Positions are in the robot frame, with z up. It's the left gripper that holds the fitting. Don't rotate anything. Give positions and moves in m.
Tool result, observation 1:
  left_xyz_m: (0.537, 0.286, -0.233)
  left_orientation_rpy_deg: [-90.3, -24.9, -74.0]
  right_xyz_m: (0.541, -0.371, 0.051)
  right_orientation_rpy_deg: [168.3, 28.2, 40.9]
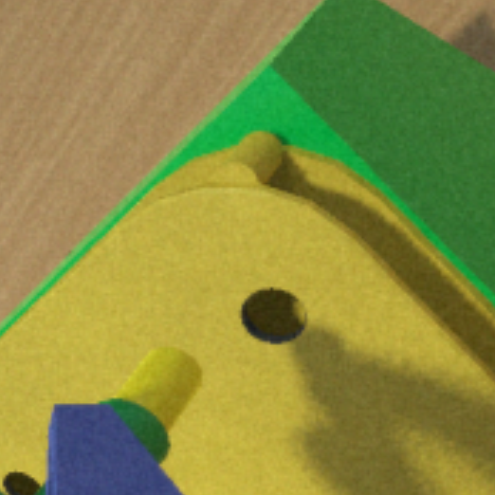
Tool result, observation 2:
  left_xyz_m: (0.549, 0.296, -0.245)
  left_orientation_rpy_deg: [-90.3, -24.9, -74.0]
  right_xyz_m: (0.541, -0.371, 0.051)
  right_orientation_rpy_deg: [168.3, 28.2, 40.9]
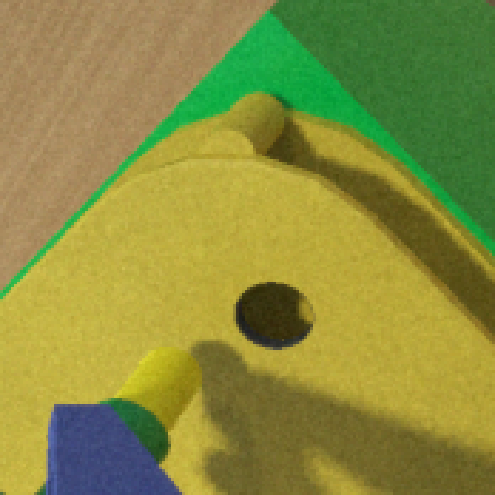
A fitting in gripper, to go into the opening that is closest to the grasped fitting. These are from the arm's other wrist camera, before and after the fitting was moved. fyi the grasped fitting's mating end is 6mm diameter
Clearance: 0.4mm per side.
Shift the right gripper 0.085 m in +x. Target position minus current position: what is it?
(0.085, 0.000, 0.000)
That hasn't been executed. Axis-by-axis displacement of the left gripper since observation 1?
(0.012, 0.010, -0.012)
